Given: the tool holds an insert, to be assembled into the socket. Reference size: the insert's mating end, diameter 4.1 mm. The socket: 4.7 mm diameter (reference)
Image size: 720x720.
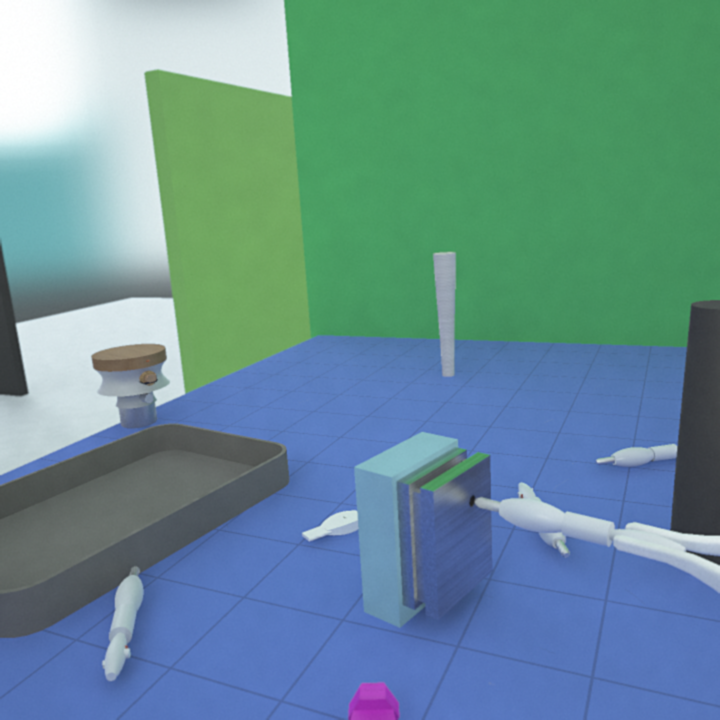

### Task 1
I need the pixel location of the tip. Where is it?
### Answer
(476,501)
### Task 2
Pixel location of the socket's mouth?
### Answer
(472,501)
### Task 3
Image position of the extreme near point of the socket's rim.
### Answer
(469,500)
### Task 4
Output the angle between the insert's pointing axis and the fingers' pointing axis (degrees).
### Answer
3
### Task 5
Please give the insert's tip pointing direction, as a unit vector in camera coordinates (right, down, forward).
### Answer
[-0.80, -0.10, 0.59]
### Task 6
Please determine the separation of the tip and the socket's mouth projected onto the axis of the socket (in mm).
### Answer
2
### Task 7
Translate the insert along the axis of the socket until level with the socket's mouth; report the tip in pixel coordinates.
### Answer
(471,500)
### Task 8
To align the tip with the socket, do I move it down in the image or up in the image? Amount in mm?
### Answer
0 mm
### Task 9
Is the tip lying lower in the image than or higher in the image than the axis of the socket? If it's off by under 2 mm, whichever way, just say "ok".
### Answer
ok
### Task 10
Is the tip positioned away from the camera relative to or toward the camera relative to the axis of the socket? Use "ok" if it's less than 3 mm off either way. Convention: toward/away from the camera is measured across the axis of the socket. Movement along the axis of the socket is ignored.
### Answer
ok
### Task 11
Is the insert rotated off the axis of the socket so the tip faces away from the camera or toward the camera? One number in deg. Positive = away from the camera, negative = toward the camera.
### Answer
-3
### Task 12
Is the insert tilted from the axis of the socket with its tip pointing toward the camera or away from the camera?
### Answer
Toward
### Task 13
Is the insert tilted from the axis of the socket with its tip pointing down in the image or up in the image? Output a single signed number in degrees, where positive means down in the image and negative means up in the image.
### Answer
1
